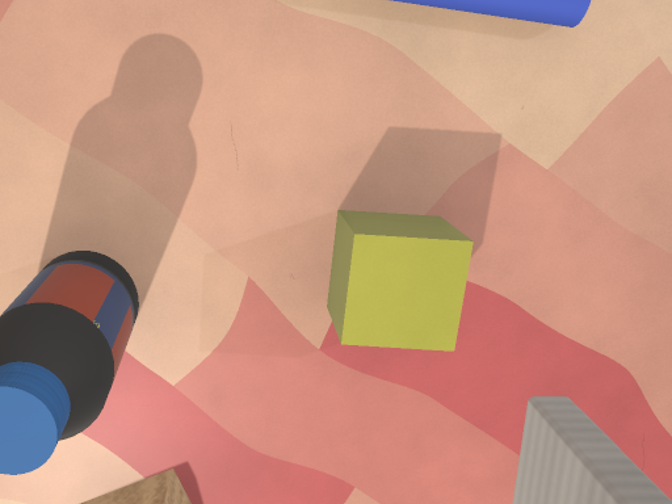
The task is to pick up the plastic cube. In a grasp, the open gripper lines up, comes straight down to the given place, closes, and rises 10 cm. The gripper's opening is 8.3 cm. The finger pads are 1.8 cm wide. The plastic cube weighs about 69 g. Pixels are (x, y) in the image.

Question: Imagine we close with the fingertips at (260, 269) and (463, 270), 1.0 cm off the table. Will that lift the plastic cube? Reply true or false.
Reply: true
